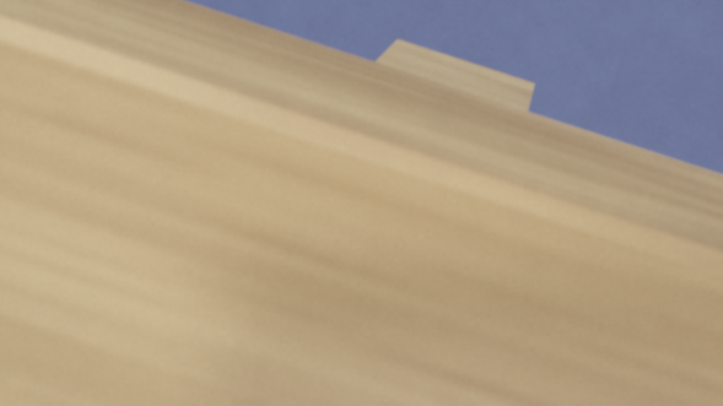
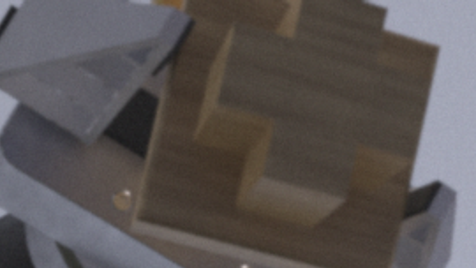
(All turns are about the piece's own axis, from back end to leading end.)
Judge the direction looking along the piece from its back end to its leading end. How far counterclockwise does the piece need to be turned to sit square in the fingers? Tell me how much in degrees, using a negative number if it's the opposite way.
17
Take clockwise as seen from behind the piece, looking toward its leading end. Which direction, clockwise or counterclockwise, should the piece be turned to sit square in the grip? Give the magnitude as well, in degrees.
17° counterclockwise
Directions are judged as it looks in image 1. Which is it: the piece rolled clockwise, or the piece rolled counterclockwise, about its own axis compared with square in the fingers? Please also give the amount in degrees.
17° clockwise
